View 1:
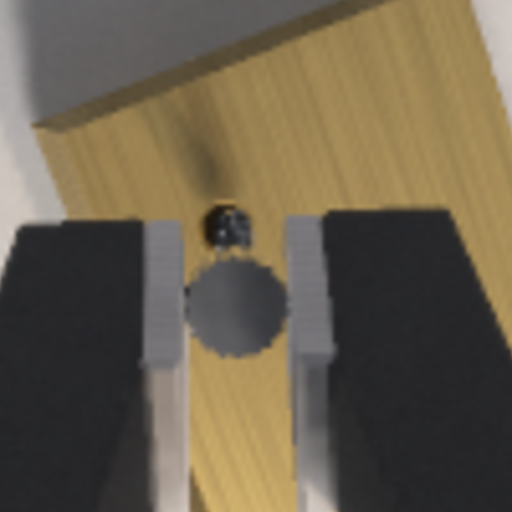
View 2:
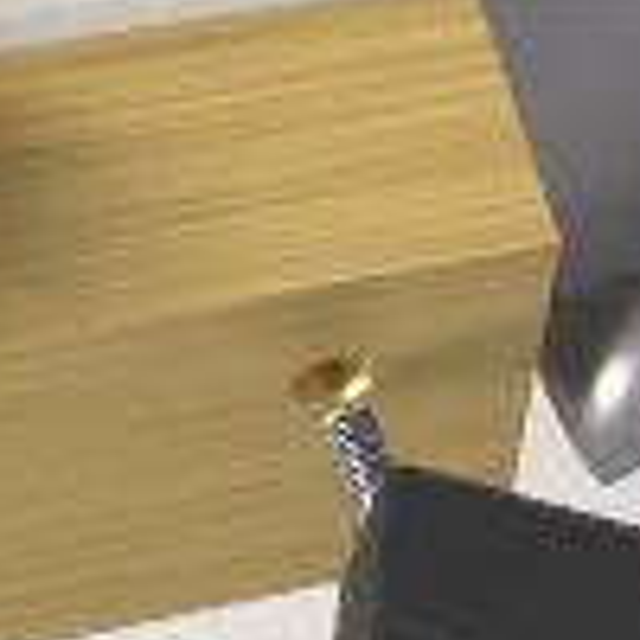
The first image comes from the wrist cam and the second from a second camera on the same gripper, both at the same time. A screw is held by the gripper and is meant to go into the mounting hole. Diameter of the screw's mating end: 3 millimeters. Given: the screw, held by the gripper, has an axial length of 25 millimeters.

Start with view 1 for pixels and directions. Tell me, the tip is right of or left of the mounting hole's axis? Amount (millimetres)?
0 mm

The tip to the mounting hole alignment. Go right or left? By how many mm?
0 mm

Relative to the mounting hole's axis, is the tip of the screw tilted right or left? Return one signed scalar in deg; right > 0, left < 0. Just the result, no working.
13

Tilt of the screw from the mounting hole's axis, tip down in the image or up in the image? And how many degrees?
Up, 7°
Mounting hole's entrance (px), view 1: x=225, y=227
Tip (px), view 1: x=233, y=227
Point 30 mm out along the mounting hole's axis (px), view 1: x=333, y=271
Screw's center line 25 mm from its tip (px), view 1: x=236, y=307
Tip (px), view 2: x=349, y=421
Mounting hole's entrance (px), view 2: x=332, y=381
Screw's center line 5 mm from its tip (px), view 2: x=370, y=488
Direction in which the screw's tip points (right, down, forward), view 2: [-0.29, -0.77, 0.57]
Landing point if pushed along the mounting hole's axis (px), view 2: x=337, y=381
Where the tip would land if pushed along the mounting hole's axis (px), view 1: x=225, y=224
